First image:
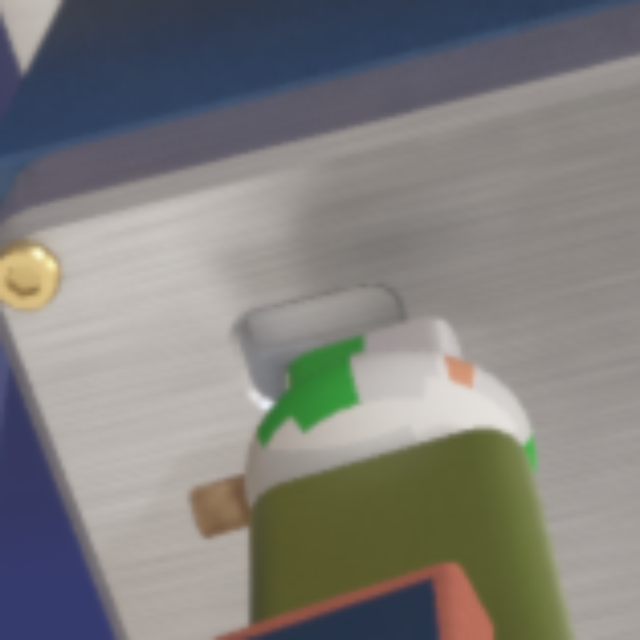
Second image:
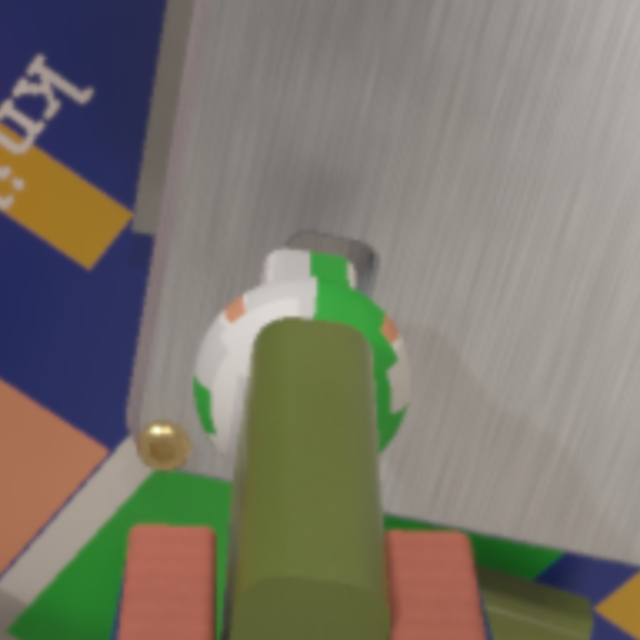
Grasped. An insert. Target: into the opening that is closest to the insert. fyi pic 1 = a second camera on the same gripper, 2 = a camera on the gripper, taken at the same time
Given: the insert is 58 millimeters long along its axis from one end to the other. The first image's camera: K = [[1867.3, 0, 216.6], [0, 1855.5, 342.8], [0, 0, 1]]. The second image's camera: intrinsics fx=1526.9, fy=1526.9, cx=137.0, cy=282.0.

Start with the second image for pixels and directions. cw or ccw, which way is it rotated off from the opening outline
ccw

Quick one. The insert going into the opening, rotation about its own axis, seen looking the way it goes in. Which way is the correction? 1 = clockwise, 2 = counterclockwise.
1

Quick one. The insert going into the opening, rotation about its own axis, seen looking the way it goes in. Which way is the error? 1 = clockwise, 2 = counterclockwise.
2

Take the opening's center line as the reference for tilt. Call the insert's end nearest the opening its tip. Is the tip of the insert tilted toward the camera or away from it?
away

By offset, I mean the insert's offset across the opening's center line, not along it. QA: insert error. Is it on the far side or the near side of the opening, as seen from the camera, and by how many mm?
Near side, 6.1 mm

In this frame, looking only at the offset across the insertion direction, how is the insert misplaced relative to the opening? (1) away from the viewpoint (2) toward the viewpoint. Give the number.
2

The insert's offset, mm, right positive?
-2.0 mm

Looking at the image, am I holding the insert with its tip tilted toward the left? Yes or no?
Yes

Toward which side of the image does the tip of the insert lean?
Left
